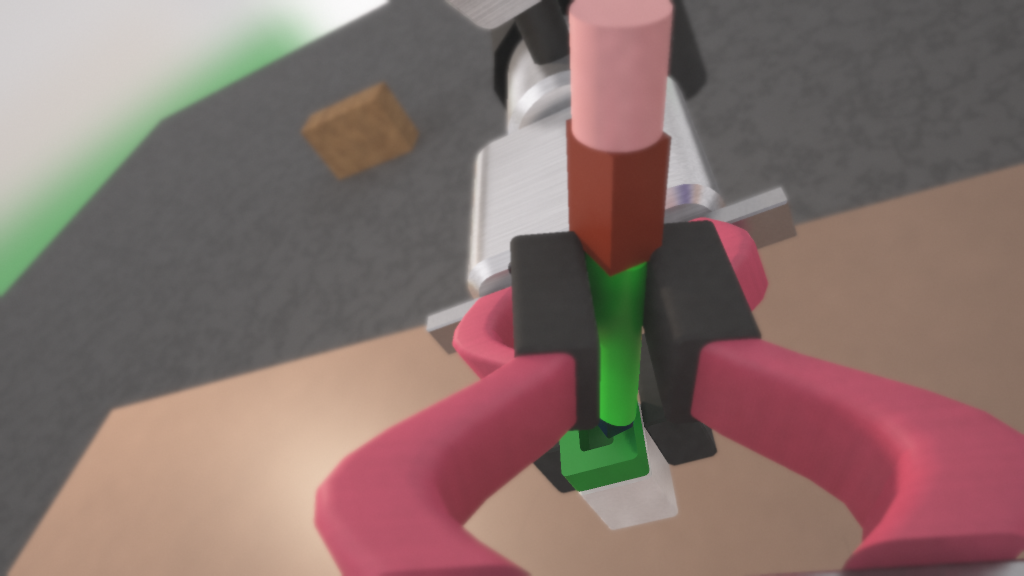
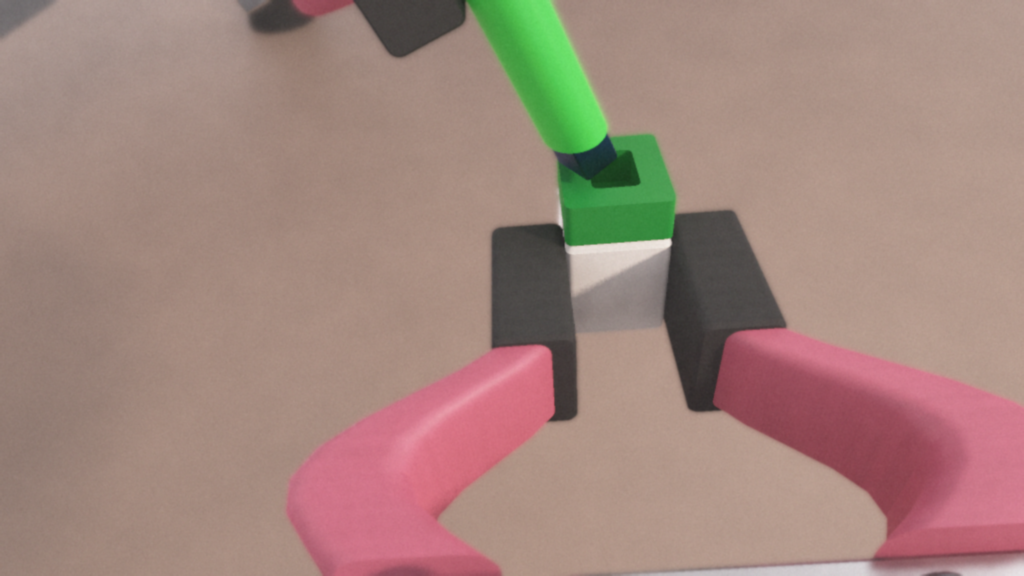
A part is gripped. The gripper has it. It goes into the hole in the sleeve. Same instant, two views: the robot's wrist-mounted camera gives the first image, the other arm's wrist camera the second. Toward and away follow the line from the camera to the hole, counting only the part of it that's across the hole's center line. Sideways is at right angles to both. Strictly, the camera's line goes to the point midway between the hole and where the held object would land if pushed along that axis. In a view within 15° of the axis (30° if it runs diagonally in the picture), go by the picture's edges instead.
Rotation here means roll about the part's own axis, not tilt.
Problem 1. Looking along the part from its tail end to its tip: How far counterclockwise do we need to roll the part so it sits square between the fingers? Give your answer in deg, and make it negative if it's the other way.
-25
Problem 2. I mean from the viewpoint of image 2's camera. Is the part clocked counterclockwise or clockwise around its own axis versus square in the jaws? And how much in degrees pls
25° counterclockwise
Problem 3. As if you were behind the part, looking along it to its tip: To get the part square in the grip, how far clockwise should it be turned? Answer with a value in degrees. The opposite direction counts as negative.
25
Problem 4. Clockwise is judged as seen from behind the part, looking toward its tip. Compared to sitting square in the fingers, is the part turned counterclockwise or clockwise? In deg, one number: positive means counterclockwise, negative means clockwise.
25
